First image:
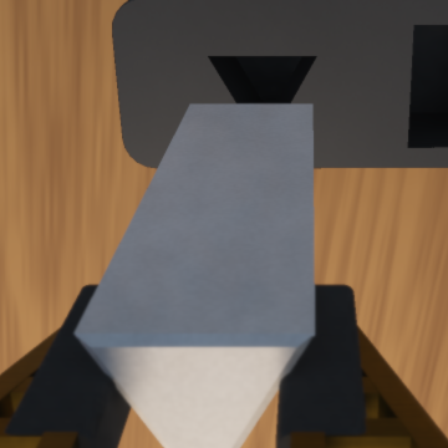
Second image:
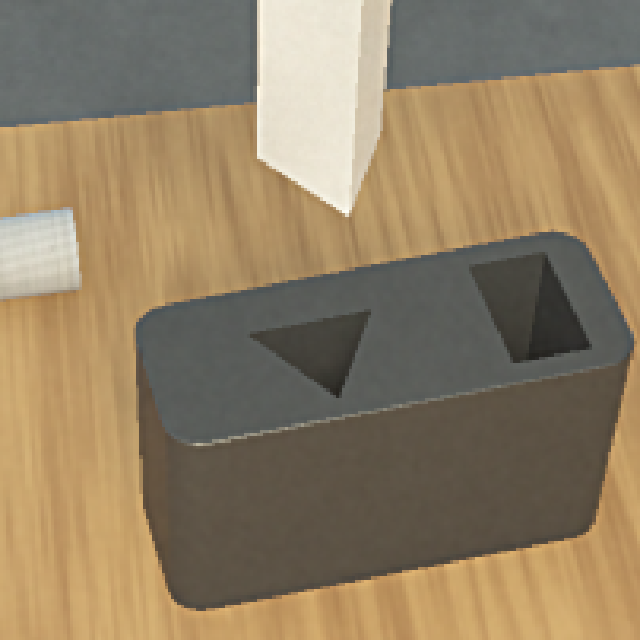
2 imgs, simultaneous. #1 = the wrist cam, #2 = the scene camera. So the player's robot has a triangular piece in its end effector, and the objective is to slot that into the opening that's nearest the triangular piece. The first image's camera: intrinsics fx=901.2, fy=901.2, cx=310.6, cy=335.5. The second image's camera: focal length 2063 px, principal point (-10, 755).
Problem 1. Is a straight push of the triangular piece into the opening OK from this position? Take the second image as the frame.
Yes. It's lined up and straight, so push it straight in.
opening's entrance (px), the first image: (263, 88)
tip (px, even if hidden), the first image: (252, 137)
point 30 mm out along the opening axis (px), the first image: (257, 118)
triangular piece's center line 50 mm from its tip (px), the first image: (234, 224)
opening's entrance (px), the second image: (319, 347)
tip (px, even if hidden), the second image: (328, 172)
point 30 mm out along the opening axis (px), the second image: (325, 235)
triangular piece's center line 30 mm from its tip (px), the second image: (335, 37)
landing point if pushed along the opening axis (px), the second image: (318, 347)
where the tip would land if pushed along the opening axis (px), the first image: (262, 88)
